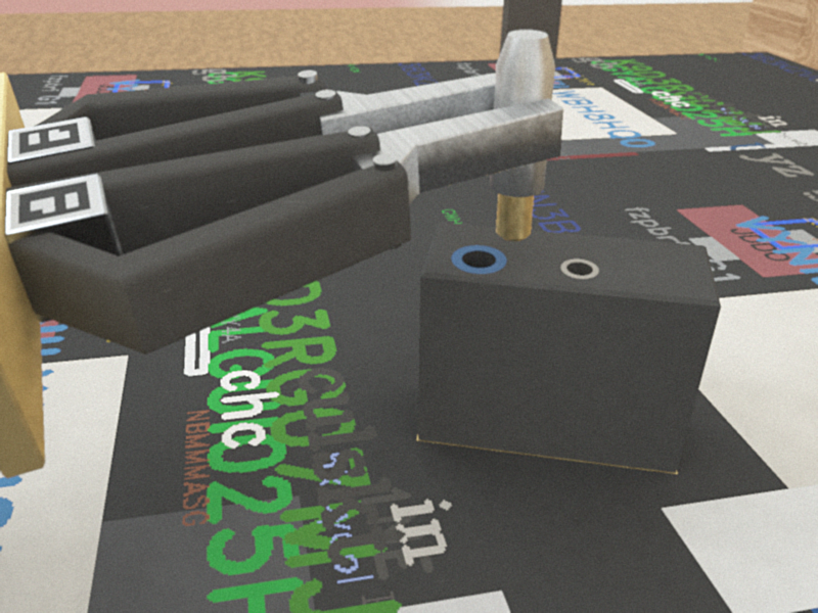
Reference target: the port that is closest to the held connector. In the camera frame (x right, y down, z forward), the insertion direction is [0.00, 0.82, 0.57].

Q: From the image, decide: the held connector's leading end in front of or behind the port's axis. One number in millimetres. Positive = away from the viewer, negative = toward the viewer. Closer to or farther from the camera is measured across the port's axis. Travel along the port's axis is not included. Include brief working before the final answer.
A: Leading end at (512, 236), port at (478, 259)
Gap along the axis ≈ 7.0 mm
Pushed straight in, it lands at (510, 259)
Its miss has a component of 2.4 px away from the viewer
Scale that way ≈ 1.94 px/mm
Offset = 2.4 / 1.94 = 1.2 mm
Answer: 1.2
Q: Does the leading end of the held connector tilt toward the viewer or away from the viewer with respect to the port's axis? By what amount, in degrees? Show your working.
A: If it were straight, the held connector would be seen about 61° from end-on
It's seen about 63° from end-on
Its rear end leans 63 - 61 = 2° away from the viewer, so its leading end points toward the viewer
Answer: toward, 2 degrees
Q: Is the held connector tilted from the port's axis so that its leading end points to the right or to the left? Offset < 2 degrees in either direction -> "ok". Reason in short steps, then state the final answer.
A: Leading end at (512, 236)
50 mm back along its center line: (527, 38)
If it were straight, that would be at (530, 41)
The difference has a component of 2.7 px to the left
At about 4.47 px/mm, that's 2.7 / 4.47 = 0.6 mm
Its rear end leans asin(0.6 / 50) = 1° that way, so its leading end points to the right
Answer: ok
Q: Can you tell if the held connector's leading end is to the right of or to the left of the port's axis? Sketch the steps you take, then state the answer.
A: Leading end at (512, 236), port at (478, 259)
Gap along the axis ≈ 7.0 mm
Pushed straight in, it lands at (510, 259)
Its miss has a component of 31.8 px to the right
Scale that way ≈ 3.8 px/mm
Offset = 31.8 / 3.8 = 8.4 mm
Answer: right
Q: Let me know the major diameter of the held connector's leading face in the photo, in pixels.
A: 24 px
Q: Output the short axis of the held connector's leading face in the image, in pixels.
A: 11 px
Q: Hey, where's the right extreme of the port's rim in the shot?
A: (496, 260)
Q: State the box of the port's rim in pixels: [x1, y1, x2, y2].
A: [461, 250, 496, 268]
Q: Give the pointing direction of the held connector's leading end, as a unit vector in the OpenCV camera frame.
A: [0.00, 0.85, 0.53]
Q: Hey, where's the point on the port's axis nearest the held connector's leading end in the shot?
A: (480, 236)
